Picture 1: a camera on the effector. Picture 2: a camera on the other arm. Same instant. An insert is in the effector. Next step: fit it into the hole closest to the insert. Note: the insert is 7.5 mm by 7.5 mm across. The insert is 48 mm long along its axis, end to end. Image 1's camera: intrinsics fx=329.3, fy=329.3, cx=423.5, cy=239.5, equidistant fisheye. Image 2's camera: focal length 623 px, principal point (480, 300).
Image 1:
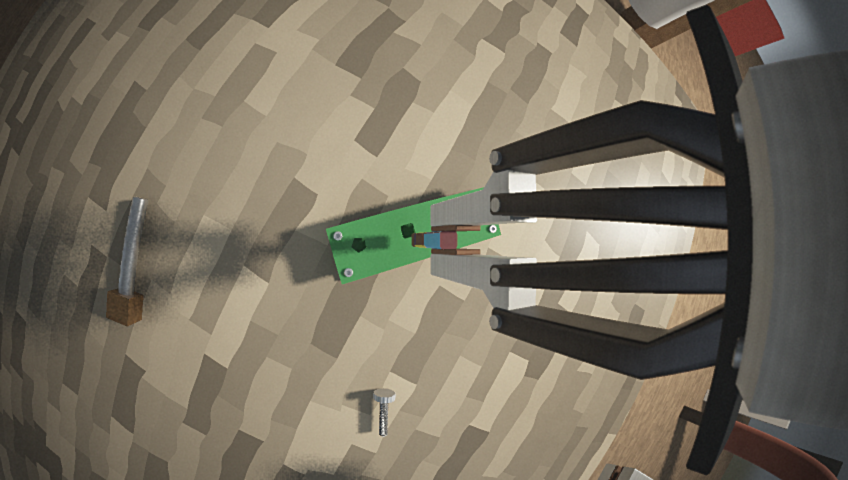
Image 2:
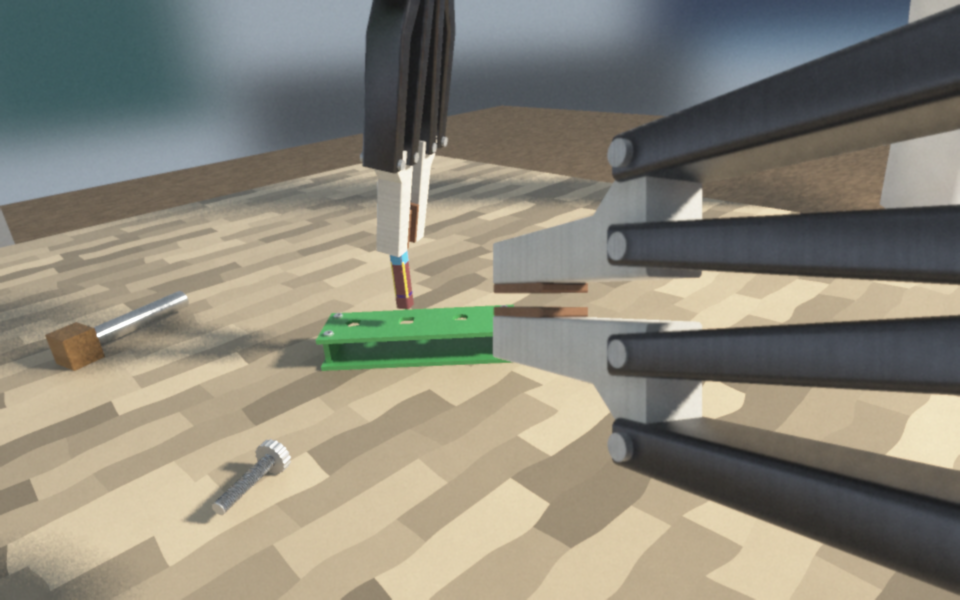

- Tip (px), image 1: (418, 239)
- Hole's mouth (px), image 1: (408, 230)
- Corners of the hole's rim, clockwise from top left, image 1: (399, 226), (412, 222), (416, 235), (403, 239)
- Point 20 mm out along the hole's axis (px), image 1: (416, 229)
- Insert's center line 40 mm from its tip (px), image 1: (442, 239)
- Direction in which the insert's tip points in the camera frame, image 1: [-0.28, 0.00, 0.96]
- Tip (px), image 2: (405, 306)
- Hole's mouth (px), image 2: (406, 320)
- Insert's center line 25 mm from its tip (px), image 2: (399, 261)
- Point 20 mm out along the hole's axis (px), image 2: (402, 286)
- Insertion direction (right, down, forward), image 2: [0.07, 0.91, 0.41]
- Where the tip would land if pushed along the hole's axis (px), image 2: (407, 324)
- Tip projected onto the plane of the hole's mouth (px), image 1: (413, 239)

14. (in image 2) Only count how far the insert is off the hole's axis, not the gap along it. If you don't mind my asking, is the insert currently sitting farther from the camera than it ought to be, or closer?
closer

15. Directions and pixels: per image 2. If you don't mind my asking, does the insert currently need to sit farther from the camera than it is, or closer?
farther

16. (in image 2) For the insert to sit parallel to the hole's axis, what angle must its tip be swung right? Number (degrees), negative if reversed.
0

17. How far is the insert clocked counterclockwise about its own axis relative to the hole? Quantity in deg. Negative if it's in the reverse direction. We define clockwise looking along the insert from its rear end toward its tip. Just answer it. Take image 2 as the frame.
-16
